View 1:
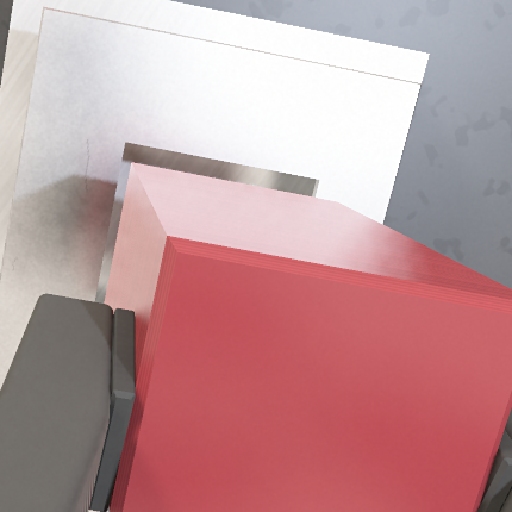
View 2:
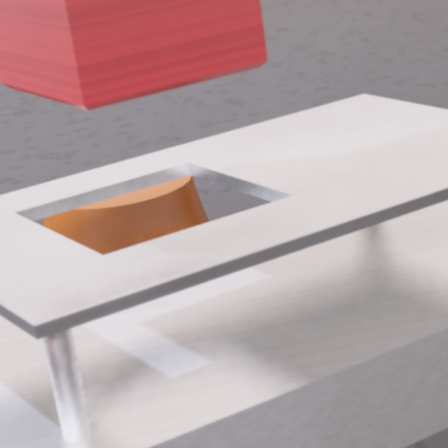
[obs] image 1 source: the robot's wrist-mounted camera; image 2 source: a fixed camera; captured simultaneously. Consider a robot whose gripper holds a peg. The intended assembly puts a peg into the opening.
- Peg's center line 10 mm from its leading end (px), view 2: [123, 25]
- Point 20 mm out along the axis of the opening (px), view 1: [214, 277]
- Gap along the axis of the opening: 25.7 mm
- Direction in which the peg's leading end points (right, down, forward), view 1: [-0.02, -0.28, 0.96]
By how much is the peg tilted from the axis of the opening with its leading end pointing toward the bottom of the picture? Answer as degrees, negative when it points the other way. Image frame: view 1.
0
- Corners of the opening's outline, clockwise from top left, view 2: [14, 212], [188, 162], [293, 195], [103, 255]
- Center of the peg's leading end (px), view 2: [131, 78]
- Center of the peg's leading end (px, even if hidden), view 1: [211, 282]
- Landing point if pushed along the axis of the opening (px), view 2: [153, 205]
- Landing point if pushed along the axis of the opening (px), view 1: [196, 257]
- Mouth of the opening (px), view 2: [150, 204]
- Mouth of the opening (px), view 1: [202, 257]
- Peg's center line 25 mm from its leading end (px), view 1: [231, 315]
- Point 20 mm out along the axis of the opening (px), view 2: [133, 106]
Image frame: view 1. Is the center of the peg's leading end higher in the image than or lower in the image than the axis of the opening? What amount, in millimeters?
Higher, 0.1 mm
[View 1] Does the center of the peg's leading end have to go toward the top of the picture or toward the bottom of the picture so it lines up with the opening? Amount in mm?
Down, 0.1 mm
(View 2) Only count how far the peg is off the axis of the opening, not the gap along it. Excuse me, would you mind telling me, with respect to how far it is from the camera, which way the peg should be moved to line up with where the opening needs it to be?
Farther from the camera
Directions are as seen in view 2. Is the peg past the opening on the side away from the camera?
No
